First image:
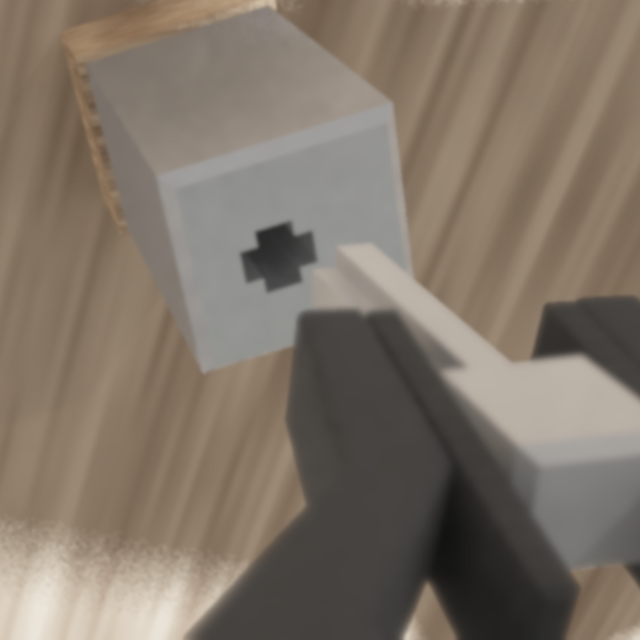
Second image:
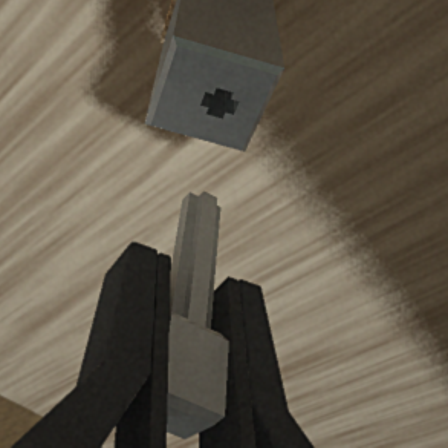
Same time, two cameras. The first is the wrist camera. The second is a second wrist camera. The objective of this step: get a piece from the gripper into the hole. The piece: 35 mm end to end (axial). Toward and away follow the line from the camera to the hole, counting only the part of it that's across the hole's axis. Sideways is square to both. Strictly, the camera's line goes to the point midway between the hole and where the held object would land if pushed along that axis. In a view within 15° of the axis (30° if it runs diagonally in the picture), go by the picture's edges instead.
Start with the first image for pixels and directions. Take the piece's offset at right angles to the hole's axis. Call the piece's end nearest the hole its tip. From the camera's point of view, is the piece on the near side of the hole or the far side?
The near side.
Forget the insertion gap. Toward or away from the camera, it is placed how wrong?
Too much toward the camera
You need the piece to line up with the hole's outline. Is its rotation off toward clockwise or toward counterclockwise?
It's off toward clockwise.
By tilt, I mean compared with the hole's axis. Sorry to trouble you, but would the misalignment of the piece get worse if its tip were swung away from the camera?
Yes
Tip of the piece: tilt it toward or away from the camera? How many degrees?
Toward, 3°
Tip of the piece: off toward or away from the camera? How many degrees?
Away, 3°
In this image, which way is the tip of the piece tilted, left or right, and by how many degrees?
Left, 4 degrees
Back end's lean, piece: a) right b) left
a
